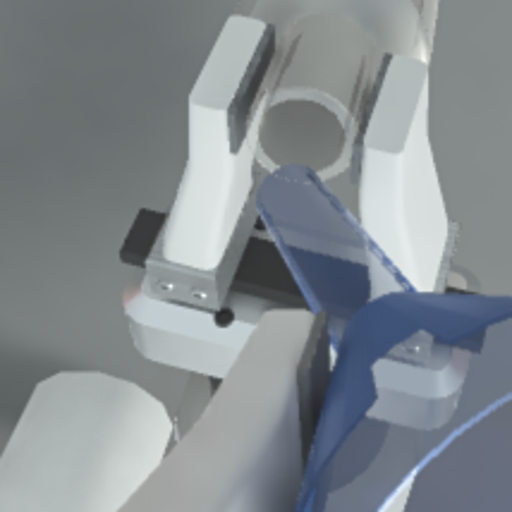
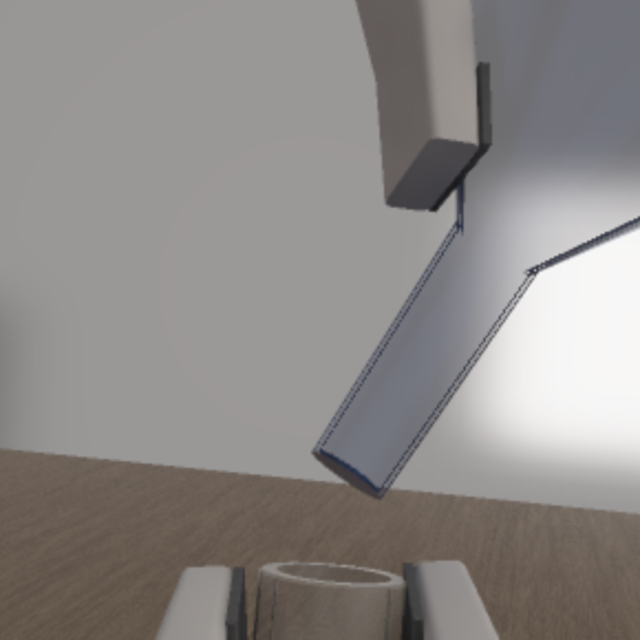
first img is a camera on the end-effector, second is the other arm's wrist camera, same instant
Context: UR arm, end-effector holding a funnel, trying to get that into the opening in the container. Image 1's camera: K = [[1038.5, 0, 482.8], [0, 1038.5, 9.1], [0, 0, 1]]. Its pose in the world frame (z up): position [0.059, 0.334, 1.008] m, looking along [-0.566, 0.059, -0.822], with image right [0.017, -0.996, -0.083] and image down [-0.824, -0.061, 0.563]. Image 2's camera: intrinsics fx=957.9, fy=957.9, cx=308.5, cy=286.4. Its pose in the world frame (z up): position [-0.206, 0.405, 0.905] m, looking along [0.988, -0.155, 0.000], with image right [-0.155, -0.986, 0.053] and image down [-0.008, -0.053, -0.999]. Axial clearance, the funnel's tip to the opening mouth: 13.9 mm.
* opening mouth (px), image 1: [301, 136]
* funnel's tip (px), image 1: [288, 194]
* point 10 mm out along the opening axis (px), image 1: [291, 167]
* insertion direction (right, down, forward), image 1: [0.02, -0.44, 0.90]
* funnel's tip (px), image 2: [346, 475]
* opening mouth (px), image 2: [333, 573]
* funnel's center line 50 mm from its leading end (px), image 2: [522, 207]
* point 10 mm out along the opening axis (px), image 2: [339, 502]
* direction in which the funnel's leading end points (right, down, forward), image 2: [-0.56, 0.78, -0.27]
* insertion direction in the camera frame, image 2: [-0.09, 0.98, -0.15]
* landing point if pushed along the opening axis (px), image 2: [338, 576]
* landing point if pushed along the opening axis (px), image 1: [302, 150]

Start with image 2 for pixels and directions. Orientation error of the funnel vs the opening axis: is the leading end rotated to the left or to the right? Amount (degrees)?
left, 29°

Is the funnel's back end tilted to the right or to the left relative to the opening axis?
right

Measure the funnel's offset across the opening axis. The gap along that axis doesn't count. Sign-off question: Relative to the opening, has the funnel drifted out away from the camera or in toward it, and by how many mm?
In toward the camera, 3.0 mm

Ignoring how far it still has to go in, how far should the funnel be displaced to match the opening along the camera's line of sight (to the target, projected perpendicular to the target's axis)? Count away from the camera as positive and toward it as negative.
+3.0 mm

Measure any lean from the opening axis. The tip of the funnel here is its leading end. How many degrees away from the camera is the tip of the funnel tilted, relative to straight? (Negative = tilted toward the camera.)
-11°

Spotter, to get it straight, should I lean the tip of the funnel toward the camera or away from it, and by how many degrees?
Away from the camera, 11°
